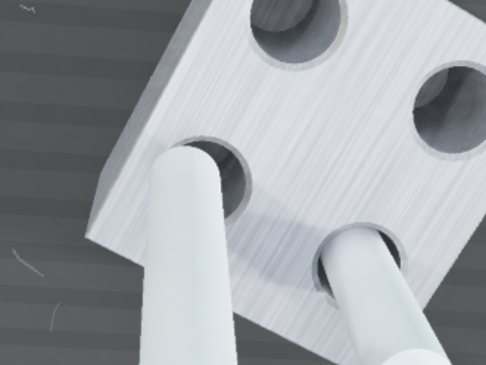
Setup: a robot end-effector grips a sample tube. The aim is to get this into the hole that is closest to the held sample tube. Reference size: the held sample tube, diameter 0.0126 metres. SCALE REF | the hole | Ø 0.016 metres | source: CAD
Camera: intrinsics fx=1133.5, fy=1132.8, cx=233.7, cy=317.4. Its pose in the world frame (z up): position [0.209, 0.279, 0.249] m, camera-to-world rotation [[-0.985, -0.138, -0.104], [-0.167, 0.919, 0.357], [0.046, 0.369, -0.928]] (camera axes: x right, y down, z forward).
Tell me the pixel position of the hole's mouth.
[202, 185]
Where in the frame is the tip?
[184, 177]
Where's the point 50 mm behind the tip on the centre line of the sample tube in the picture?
[187, 312]
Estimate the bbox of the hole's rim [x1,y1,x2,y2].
[158, 142, 245, 226]
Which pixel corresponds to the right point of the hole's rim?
[246, 184]
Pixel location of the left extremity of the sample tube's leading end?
[152, 178]
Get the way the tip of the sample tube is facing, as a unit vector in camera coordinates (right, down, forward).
[-0.05, -0.49, 0.87]
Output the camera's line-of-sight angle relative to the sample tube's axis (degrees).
22 degrees
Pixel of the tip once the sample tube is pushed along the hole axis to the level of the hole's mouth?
[184, 172]
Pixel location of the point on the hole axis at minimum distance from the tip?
[202, 190]
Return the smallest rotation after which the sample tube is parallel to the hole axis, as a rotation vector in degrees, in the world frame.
[7, 1, 0]
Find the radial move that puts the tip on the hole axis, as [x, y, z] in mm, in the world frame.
[-3.6, 1.9, 0.0]
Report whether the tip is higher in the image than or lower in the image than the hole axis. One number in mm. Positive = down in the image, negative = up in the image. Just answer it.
-2.5
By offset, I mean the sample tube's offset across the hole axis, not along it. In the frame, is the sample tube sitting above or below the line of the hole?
Above
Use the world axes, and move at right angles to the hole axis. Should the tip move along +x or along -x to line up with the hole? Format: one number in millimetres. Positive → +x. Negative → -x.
-3.6
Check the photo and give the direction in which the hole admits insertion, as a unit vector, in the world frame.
[0.00, 0.00, -1.00]
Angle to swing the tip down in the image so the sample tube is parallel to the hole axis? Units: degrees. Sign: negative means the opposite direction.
7
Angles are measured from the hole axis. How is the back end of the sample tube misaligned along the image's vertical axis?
Tilted down
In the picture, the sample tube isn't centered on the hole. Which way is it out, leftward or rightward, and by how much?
Leftward, 3.3 mm
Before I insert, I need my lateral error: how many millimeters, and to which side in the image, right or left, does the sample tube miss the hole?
3.3 mm, left
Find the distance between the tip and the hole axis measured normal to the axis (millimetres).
4.1 mm
